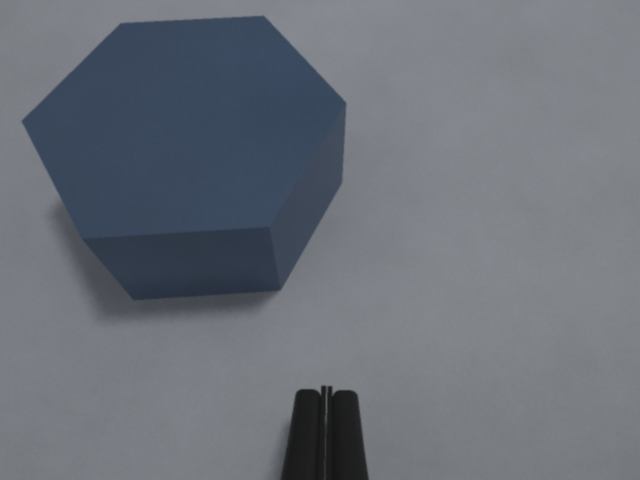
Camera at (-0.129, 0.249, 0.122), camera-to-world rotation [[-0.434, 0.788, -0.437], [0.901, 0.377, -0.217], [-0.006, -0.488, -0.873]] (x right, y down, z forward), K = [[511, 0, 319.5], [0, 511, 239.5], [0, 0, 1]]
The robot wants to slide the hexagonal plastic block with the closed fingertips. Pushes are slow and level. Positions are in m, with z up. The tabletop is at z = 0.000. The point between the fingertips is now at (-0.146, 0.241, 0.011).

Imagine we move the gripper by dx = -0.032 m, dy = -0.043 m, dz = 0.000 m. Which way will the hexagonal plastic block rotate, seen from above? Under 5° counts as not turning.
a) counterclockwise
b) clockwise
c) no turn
c

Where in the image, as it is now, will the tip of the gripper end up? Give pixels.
(227, 224)

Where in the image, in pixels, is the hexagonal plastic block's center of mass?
(200, 155)

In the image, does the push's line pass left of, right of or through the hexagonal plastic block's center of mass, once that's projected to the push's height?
Through it
